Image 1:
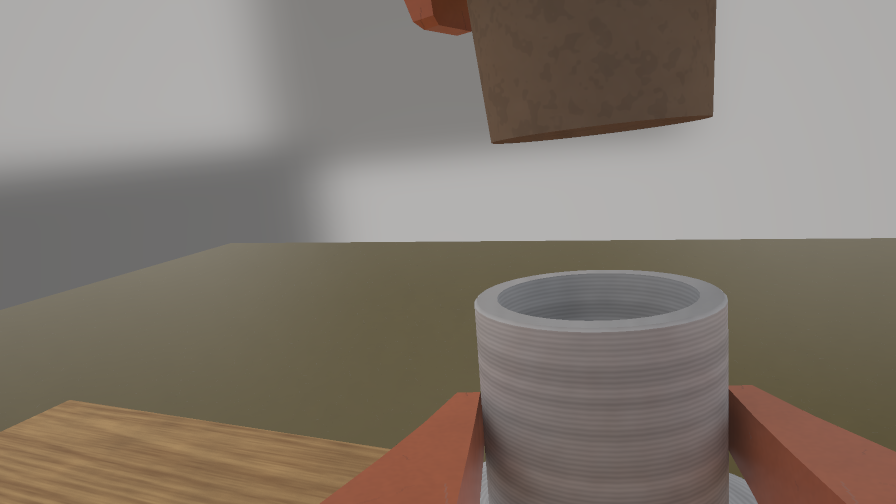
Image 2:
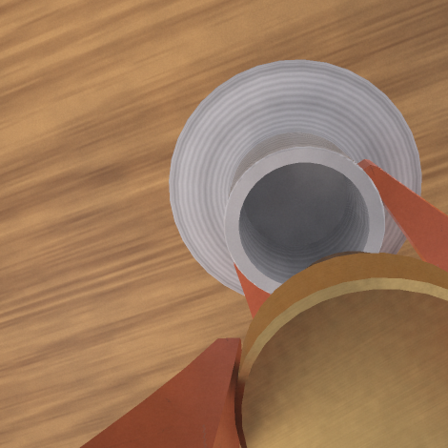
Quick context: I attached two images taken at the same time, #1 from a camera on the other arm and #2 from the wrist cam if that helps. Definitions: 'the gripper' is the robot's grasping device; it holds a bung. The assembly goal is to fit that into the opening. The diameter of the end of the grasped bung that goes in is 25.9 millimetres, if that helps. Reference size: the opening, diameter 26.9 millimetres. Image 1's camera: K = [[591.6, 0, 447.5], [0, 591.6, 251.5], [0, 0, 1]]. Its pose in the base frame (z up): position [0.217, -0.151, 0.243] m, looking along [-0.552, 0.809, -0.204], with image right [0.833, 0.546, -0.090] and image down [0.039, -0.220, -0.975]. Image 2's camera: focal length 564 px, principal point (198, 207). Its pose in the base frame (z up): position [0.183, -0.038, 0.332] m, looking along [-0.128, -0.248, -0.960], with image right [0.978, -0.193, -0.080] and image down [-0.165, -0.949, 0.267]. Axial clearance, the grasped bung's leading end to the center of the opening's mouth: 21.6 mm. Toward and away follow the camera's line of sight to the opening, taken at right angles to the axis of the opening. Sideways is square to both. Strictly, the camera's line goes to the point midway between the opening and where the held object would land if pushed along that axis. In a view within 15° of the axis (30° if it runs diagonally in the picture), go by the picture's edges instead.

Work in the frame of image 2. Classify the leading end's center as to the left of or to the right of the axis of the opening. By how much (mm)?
3.2 mm right

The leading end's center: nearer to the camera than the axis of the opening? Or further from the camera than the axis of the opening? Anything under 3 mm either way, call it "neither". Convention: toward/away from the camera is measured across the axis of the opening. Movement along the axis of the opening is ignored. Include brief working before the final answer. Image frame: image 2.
Image 2: leading end at (352, 316), opening at (303, 226)
Image 1: leading end at (597, 131), opening at (594, 293)
Let g be the gap along the axis, d the offset away from image 2's camera, and s the offset to the right in image 2
s ≈ 3.2 mm
In image 2 it looks 17.3 mm out along the axis: 0.27 g + 0.96 d - 0.05 s = 17.3
In image 1 it looks 18.0 mm out along the axis: 0.97 g - 0.23 d - 0.04 s = 18.0
Solving: g = 21.6 mm, d = 12.1 mm
Answer: further

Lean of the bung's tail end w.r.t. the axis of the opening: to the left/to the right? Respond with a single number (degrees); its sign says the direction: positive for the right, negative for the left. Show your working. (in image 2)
Leading end at (352, 316)
30 mm back along its center line: (381, 416)
If it were straight, that would be at (391, 416)
The difference has a component of 9.7 px to the left
At about 8.34 px/mm, that's 9.7 / 8.34 = 1.2 mm
Its tail end leans asin(1.2 / 30) = 2° that way, so its leading end points to the right
Answer: -2

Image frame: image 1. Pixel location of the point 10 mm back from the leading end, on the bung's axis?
(590, 38)

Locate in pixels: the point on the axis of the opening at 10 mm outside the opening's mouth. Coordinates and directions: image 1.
(591, 221)

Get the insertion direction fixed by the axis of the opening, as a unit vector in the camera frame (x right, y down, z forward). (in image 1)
[0.08, 0.98, 0.16]

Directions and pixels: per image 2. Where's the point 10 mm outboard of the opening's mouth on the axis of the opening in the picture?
(307, 239)

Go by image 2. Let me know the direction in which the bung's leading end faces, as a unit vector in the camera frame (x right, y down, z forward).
[0.15, -0.23, 0.96]

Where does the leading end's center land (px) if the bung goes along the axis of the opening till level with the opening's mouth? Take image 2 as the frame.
(336, 274)

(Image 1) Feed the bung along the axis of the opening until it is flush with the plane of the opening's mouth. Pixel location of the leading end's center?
(604, 318)

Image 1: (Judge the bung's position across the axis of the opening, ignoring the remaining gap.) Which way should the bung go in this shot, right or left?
It should go left.

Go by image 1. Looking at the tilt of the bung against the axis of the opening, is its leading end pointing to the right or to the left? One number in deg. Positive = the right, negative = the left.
+2

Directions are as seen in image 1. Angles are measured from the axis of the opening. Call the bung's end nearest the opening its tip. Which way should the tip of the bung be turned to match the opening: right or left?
Left
